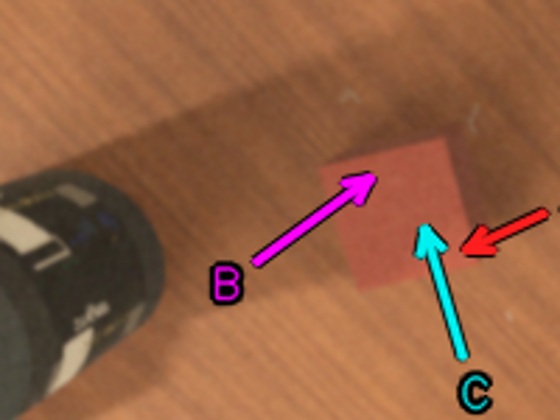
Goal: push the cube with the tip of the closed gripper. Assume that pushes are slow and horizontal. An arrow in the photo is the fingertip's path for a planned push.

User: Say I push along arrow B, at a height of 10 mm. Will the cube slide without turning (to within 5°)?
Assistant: No
